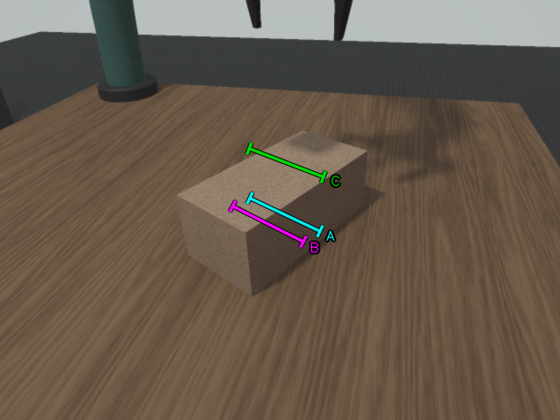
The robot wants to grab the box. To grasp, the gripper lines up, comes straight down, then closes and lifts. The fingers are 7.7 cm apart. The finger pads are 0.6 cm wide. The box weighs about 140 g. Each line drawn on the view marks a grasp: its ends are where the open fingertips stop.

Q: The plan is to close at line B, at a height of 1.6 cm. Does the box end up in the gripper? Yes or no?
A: Yes
